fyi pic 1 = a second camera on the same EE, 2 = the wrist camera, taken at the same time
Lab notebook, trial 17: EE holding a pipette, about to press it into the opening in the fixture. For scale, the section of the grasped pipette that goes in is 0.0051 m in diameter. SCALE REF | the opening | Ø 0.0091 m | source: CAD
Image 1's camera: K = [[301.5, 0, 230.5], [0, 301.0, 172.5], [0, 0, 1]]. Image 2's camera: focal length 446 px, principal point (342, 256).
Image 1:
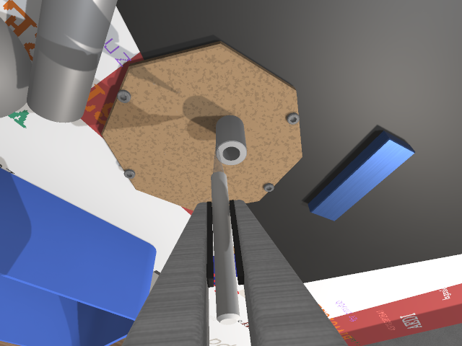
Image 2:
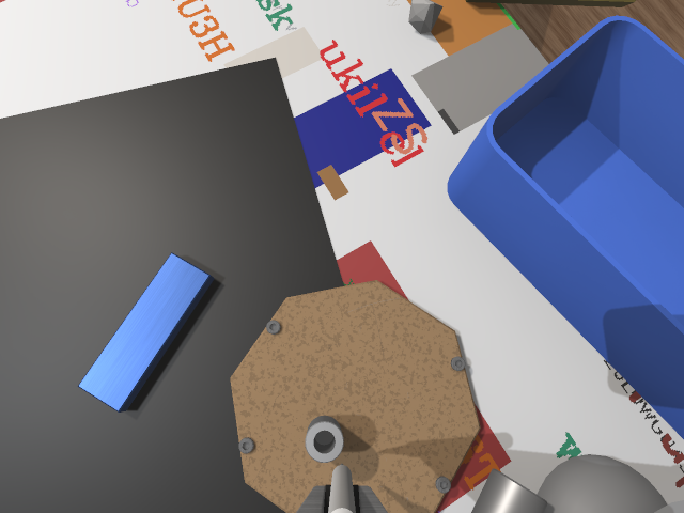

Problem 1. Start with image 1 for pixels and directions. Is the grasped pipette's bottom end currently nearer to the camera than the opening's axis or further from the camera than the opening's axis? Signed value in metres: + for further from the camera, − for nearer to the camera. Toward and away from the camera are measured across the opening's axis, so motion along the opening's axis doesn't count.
-0.0082
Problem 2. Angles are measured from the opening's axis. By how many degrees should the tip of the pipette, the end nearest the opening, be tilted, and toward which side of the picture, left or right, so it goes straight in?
2° to the right
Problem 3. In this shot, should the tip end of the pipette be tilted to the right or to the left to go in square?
It should be tilted to the right.
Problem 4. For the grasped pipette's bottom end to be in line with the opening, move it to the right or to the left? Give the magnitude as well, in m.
0.0073 m right
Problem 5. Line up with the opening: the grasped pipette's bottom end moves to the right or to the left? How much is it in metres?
0.0073 m right
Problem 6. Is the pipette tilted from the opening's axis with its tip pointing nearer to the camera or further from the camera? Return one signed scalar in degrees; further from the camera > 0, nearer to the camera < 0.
-2
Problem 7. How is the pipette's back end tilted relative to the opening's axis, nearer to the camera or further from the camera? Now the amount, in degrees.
2 degrees further
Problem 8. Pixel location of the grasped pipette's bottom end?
(216, 144)
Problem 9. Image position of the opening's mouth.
(231, 153)
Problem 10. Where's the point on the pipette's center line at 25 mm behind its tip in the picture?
(218, 180)
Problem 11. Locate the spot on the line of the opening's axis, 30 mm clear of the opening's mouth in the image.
(233, 195)
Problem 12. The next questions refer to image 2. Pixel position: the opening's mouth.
(324, 442)
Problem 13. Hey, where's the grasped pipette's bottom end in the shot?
(341, 464)
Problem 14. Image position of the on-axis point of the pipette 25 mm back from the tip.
(341, 476)
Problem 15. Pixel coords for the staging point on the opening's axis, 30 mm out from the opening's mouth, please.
(324, 455)
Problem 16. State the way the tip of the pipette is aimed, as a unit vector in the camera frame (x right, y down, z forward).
[0.00, 0.28, 0.96]
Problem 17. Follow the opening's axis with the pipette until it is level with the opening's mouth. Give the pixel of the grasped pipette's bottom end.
(341, 463)
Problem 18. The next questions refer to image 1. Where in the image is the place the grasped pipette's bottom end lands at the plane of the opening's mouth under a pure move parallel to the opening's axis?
(216, 141)
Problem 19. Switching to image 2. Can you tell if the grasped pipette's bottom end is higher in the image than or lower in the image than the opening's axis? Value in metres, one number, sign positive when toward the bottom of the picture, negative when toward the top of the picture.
0.0083
